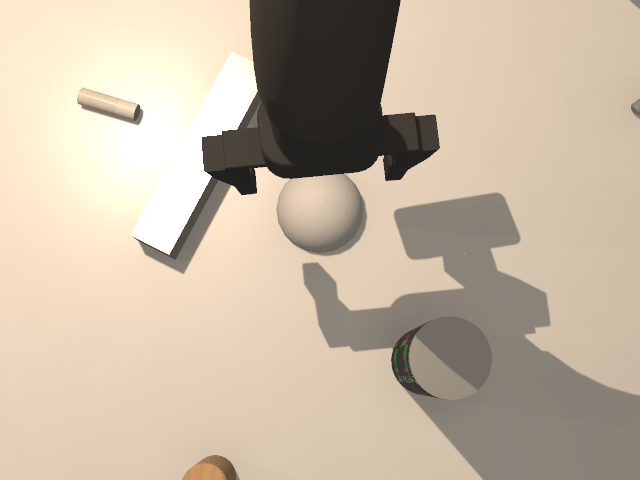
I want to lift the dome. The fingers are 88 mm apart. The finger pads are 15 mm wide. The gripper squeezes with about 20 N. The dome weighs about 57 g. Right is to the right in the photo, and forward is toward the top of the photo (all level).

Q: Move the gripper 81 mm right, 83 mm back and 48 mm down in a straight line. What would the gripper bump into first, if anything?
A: Nothing
